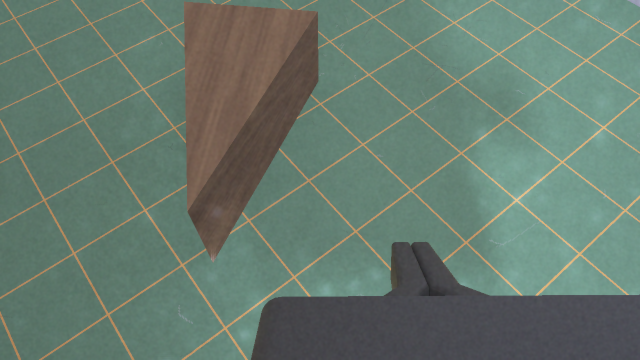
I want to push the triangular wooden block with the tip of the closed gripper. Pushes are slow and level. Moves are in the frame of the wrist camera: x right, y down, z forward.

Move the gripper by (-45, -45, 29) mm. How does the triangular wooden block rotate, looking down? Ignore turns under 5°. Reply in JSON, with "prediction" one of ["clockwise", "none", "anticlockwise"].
{"prediction": "none"}

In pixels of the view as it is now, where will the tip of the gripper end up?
(257, 111)

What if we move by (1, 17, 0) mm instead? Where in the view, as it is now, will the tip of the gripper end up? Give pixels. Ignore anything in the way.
(412, 324)
